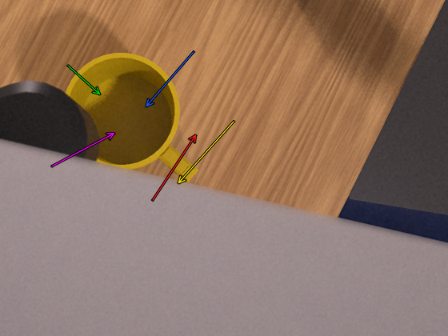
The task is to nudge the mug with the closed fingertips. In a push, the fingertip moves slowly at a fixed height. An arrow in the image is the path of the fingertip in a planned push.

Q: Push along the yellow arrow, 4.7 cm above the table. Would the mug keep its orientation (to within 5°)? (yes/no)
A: no
